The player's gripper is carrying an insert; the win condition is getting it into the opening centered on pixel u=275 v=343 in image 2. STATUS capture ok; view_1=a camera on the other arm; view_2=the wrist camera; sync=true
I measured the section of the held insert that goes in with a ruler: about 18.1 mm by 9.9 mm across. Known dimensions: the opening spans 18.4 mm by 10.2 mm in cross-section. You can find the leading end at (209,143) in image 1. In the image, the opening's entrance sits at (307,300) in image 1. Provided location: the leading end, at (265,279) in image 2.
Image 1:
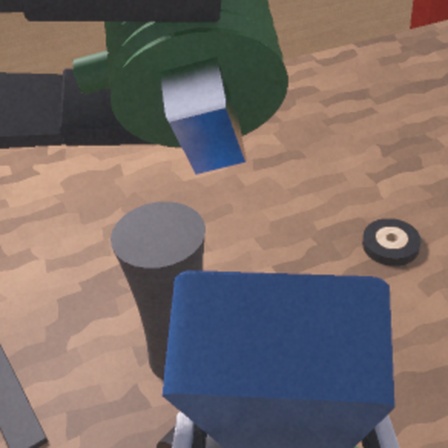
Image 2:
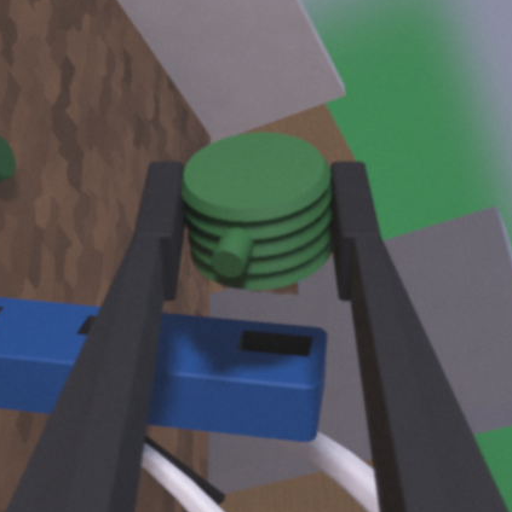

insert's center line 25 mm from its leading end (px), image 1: (190,36)
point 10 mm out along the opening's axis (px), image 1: (308,237)
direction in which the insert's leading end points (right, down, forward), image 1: [0.17, 0.84, -0.51]
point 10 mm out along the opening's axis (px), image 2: (276,308)
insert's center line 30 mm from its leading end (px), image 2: (253,169)
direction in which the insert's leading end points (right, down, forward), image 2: [0.09, 0.81, 0.57]
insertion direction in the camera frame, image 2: [-0.02, 0.92, 0.38]
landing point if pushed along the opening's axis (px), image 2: (262,378)
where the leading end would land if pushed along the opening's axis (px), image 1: (195,297)

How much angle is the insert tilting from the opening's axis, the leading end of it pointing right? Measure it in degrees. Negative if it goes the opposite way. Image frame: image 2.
6

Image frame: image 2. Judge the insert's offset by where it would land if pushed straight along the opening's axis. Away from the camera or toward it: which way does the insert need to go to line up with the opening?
away

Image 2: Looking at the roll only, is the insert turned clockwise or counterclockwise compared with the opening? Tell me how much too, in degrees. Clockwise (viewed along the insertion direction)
clockwise, 7°

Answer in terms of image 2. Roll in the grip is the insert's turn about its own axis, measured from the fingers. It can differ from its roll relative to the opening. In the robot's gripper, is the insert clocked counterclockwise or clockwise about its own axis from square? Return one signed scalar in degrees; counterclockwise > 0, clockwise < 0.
-15

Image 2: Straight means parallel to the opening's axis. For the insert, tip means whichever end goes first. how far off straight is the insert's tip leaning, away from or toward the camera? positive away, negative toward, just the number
+13°

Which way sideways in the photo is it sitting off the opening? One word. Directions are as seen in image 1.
left

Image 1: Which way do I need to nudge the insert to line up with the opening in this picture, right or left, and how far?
Right, 16.8 mm
